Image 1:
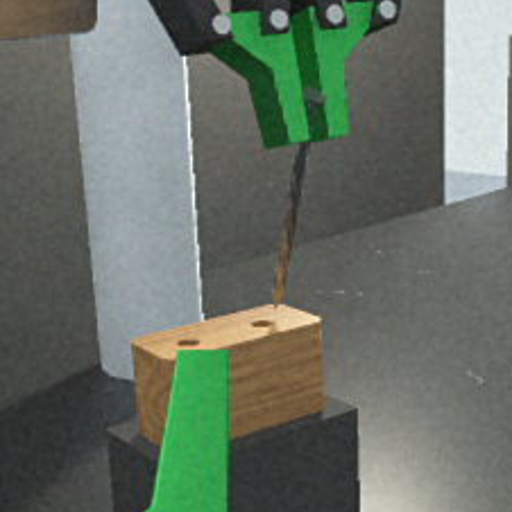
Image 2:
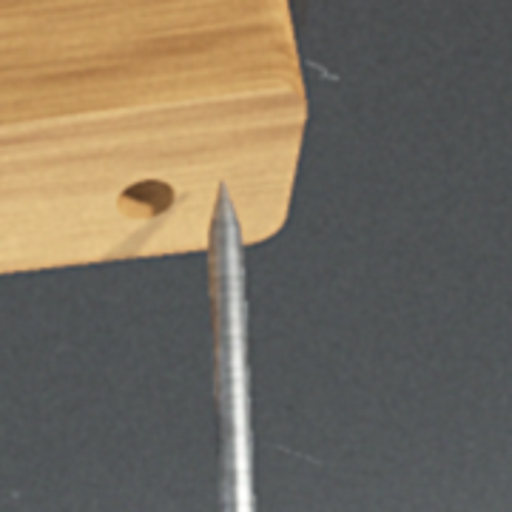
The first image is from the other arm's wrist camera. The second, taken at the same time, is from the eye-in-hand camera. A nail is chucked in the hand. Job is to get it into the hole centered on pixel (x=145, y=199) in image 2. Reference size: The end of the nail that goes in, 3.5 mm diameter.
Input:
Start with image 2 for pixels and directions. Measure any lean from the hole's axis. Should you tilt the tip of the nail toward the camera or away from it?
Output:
away
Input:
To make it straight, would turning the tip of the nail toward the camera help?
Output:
No
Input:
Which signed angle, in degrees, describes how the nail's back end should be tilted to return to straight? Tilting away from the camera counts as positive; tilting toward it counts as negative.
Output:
-20°
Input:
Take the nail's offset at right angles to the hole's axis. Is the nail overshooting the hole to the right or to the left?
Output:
right
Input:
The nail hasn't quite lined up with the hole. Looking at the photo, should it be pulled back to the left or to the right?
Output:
It should be pulled back to the left.
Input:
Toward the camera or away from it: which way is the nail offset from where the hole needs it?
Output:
Toward
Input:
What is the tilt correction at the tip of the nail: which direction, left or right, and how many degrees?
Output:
Left, 5°
